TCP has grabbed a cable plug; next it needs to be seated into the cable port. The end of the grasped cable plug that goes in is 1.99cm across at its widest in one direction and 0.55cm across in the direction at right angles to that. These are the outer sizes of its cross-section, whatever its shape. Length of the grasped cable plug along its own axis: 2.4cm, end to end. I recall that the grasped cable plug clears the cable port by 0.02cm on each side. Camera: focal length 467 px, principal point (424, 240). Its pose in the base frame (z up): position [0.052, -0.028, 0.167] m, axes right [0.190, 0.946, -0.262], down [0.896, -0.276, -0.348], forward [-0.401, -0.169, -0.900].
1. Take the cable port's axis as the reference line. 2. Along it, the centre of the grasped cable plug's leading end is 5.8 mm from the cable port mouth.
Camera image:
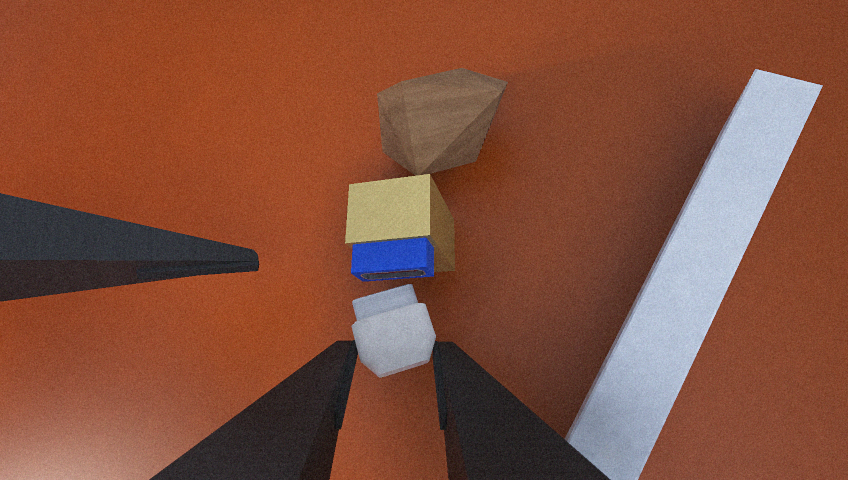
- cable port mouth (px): (392, 274)
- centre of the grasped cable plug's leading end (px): (382, 293)
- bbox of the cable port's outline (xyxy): [359, 269, 425, 279]
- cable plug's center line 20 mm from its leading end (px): (400, 354)
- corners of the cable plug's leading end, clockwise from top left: (351, 300), (412, 282), (412, 288), (353, 305)
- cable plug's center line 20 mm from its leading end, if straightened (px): (380, 357)
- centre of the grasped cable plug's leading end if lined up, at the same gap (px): (392, 292)
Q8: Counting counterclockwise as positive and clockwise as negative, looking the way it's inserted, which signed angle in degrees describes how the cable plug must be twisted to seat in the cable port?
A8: 18°
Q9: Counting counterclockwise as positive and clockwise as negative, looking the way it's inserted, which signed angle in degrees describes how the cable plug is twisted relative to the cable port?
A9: -18°
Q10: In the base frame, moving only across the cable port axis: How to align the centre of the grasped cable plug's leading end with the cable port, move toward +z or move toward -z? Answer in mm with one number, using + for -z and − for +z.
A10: -1
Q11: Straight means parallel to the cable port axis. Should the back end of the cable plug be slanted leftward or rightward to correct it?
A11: It should be slanted leftward.
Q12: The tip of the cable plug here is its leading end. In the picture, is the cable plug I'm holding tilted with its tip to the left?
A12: Yes
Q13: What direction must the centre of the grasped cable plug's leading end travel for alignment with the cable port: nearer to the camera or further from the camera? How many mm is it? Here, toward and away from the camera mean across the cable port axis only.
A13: nearer, 2 mm
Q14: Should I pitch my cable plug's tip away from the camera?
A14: No.
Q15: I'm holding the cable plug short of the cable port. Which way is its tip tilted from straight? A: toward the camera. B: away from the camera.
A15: B
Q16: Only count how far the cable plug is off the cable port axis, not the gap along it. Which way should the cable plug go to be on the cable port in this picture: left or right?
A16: right
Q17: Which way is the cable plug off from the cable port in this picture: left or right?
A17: left
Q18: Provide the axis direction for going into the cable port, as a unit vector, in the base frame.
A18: [-0.98, 0.20, 0.00]
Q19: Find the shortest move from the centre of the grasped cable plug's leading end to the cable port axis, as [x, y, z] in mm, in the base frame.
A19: [0.8, 3.7, 1.3]
